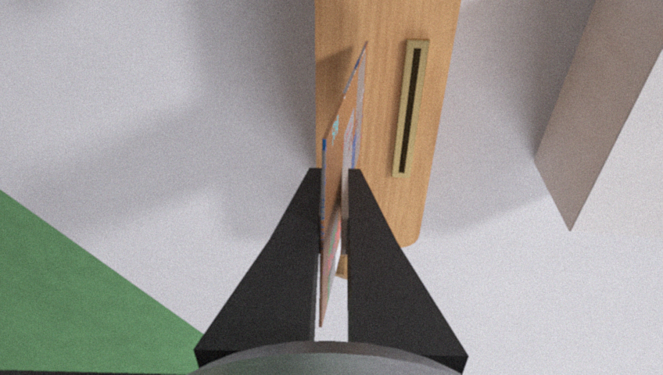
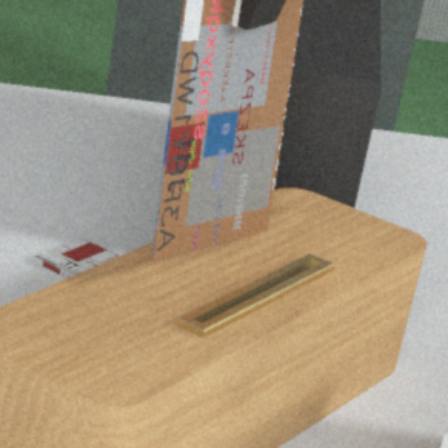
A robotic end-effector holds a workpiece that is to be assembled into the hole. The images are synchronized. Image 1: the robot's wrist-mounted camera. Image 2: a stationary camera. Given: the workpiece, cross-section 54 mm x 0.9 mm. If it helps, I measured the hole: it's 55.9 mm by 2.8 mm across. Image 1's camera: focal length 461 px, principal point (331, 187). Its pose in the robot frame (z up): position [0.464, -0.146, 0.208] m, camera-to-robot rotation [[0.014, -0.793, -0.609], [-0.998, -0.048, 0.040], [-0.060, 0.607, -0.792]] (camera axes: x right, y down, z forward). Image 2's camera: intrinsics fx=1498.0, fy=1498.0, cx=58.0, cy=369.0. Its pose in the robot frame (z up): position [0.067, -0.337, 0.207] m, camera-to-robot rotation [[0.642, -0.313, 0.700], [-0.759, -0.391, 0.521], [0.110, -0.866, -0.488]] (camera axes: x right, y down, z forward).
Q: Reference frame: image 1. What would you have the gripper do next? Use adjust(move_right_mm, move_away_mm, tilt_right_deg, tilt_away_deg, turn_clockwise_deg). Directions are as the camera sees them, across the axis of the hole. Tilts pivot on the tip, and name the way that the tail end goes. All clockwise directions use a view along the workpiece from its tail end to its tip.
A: adjust(17.9, 6.2, 5, 8, 0)
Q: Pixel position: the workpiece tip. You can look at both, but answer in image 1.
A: (362, 111)
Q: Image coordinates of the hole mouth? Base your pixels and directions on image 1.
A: (408, 116)
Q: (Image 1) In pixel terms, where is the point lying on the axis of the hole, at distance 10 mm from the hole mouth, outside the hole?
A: (410, 129)
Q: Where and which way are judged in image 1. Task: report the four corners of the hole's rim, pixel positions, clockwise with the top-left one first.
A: (413, 48), (421, 48), (404, 173), (398, 173)
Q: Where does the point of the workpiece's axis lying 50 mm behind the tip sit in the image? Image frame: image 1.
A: (344, 172)
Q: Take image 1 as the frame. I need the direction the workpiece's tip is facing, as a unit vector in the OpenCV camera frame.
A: [0.17, -0.50, 0.85]
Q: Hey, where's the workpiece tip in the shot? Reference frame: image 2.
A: (211, 245)
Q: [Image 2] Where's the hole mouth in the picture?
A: (260, 289)
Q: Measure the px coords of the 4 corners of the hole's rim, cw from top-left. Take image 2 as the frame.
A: (192, 318), (312, 258), (321, 262), (201, 323)
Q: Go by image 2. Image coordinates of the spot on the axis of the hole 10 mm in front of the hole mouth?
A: (267, 254)
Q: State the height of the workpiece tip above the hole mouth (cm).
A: 0.43 cm
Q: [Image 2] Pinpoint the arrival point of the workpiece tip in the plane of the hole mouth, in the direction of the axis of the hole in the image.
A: (209, 259)
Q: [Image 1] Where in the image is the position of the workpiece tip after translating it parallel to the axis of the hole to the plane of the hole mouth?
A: (362, 106)
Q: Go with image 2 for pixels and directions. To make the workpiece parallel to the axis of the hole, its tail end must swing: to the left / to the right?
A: right
